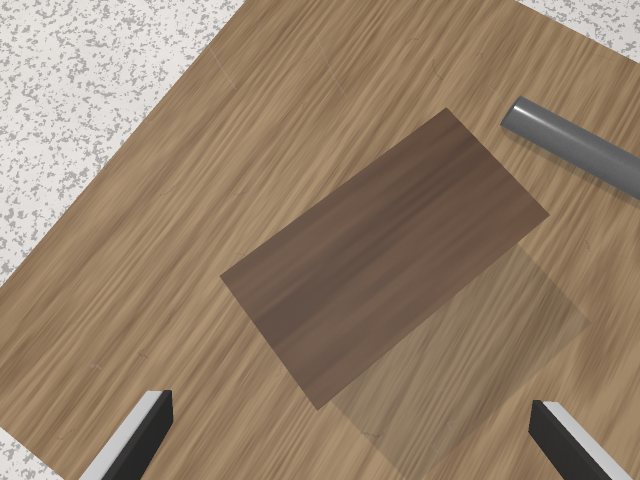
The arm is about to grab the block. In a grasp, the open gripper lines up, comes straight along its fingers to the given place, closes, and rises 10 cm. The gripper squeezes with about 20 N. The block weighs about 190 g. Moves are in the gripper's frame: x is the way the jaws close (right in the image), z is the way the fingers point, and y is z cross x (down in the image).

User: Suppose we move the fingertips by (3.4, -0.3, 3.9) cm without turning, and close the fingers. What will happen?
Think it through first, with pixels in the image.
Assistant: Open fingertips: (293, 342) and (565, 349)
Their height above the table: 2.6 cm
Way in: a finger hits the block at (285, 365).
Answer: A finger hits the block on the way in.

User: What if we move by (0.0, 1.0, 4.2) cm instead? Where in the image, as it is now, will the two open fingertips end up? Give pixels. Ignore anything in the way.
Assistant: (213, 364) and (473, 371)
